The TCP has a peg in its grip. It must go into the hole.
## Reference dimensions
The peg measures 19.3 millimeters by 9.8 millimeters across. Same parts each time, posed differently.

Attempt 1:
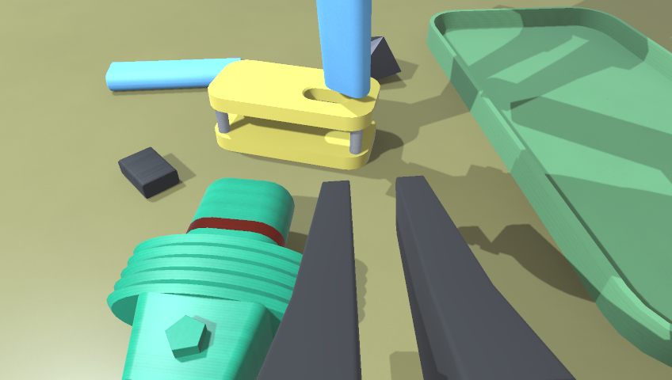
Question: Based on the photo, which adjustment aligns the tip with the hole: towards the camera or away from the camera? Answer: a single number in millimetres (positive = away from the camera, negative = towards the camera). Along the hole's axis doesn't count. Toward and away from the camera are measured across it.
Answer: 1.0
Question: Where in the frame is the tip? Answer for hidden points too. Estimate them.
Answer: (347, 85)
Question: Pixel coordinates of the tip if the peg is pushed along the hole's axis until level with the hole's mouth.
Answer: (346, 96)

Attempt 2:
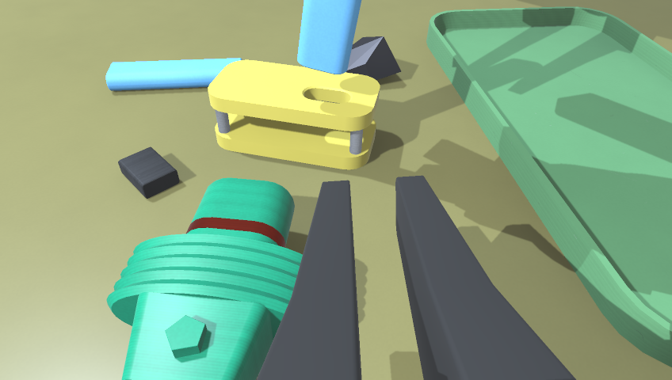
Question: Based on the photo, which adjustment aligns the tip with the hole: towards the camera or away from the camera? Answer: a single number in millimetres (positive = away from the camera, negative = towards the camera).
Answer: 6.5
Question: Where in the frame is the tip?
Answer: (322, 65)
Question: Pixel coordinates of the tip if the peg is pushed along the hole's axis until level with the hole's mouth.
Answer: (321, 102)

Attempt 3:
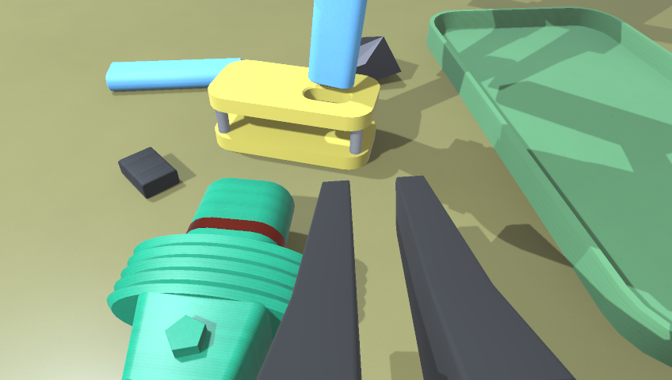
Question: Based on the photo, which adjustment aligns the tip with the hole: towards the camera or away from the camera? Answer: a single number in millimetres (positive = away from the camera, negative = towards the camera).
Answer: -4.7
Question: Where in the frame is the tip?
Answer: (330, 81)
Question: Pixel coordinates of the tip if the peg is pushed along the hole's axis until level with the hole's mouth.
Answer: (330, 88)

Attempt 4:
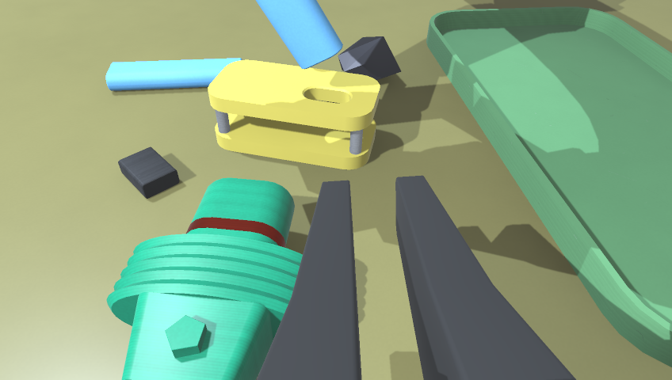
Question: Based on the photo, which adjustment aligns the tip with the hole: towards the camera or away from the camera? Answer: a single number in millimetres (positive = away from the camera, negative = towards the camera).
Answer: 1.6
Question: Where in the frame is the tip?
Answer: (322, 57)
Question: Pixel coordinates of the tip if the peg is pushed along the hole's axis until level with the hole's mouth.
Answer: (322, 96)

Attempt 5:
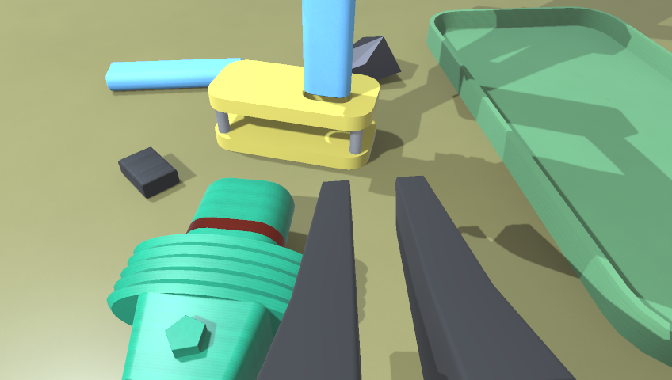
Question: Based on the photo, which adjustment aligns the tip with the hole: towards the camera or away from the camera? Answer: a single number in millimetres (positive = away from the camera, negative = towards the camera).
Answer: 0.0
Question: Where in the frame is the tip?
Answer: (327, 90)
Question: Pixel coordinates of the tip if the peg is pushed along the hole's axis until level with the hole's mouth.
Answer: (327, 94)

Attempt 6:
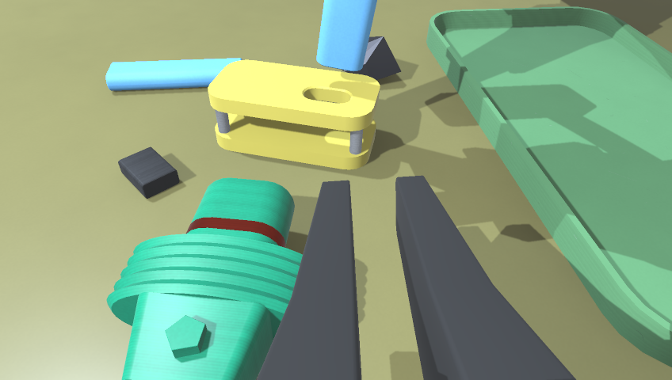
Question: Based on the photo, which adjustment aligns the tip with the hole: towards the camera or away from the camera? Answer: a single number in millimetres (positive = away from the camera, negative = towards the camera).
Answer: -8.4
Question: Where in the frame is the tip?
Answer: (339, 63)
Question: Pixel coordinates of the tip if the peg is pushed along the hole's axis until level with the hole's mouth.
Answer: (338, 84)

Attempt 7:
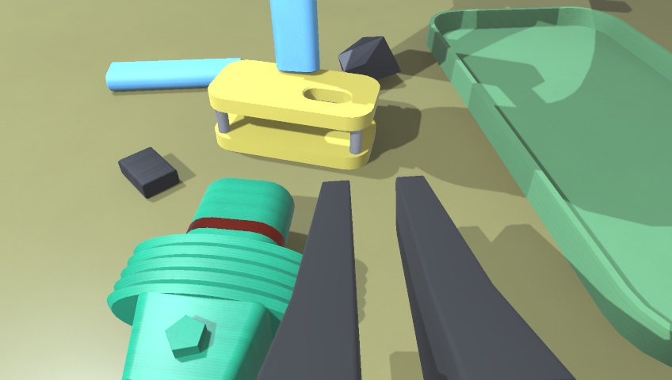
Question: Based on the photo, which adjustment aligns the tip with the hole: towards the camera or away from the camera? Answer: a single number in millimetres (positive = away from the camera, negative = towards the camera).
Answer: -19.8
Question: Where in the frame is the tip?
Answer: (298, 68)
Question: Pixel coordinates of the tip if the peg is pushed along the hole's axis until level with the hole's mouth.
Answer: (298, 71)

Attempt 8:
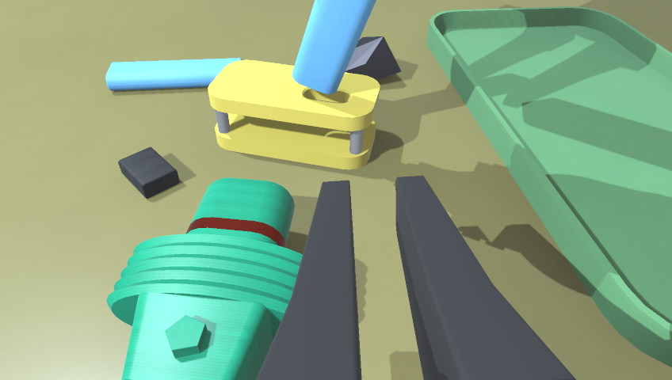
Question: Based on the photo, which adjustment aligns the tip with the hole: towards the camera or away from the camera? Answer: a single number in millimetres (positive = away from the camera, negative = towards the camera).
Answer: -1.4
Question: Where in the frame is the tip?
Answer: (314, 81)
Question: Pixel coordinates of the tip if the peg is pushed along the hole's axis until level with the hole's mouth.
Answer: (314, 92)
